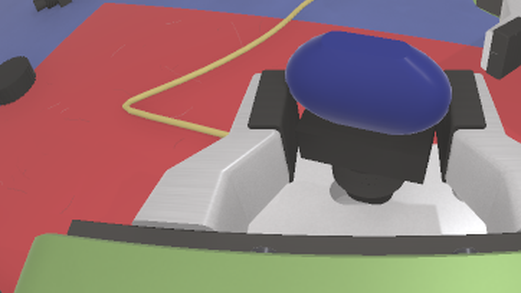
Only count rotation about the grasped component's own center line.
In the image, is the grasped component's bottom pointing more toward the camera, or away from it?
Away
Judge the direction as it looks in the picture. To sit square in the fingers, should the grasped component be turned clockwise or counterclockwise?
Counterclockwise
